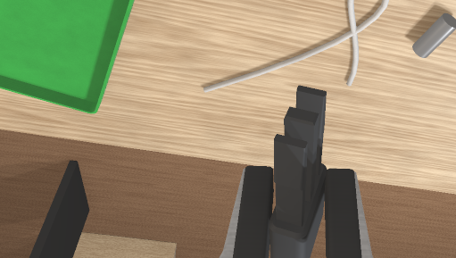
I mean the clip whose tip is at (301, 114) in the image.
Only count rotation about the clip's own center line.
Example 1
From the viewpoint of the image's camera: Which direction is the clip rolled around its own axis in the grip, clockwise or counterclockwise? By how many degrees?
Clockwise, 16 degrees
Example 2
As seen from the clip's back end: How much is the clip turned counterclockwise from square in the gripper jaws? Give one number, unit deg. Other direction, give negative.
16
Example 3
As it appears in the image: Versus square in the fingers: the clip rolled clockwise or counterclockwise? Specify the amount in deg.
Clockwise, 16 degrees
